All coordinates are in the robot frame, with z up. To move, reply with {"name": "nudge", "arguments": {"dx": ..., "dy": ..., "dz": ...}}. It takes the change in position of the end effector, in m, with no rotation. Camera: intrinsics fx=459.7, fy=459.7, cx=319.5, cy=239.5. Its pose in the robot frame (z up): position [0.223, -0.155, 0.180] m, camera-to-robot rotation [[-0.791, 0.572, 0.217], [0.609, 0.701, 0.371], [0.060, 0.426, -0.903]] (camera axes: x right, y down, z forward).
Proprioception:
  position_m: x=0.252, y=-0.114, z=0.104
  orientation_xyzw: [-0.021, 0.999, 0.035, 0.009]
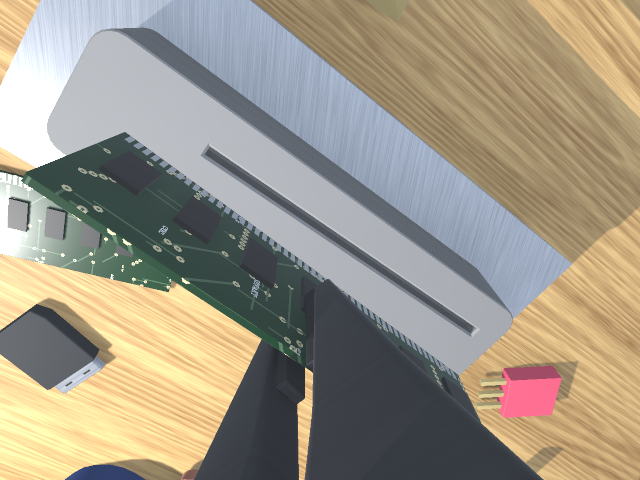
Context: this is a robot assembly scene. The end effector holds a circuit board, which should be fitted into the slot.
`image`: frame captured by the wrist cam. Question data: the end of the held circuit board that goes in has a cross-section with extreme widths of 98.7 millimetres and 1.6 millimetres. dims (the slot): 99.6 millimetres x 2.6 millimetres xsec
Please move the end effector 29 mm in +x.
{"name": "nudge", "arguments": {"dx": 0.029, "dy": 0.000, "dz": 0.000}}
